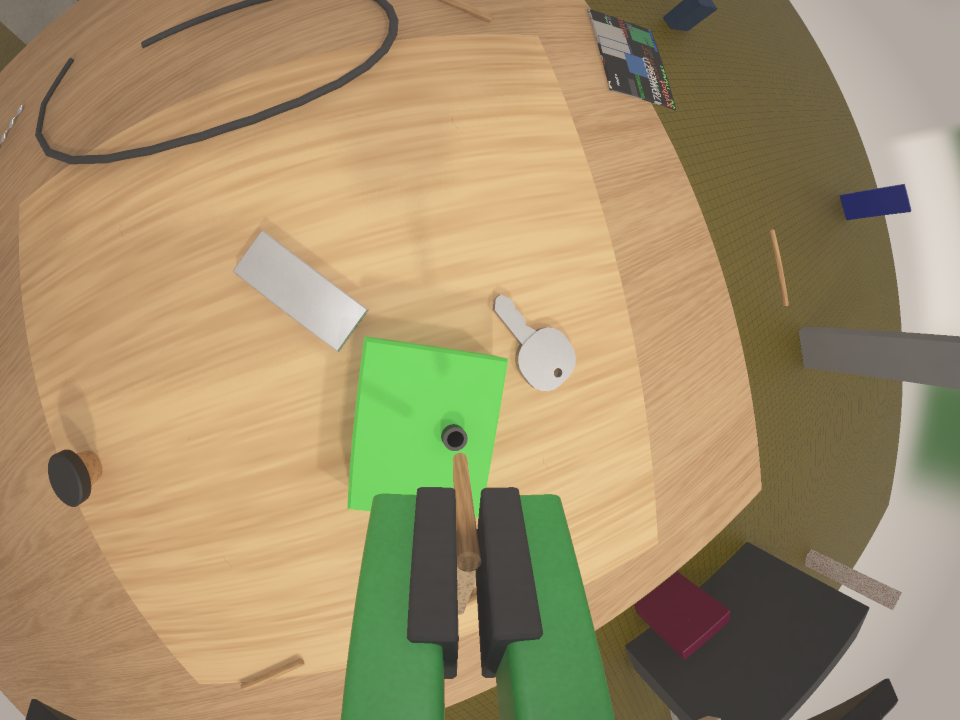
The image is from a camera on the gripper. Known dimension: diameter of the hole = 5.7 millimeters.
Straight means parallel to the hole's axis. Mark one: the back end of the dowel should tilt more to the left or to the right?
right

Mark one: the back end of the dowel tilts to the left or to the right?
left

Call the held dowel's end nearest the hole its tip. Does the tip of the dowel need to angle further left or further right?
Further left

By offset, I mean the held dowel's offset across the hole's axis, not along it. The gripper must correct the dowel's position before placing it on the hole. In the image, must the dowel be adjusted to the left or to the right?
To the right

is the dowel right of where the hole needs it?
no

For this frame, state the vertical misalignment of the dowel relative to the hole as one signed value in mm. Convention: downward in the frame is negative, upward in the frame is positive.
-1 mm
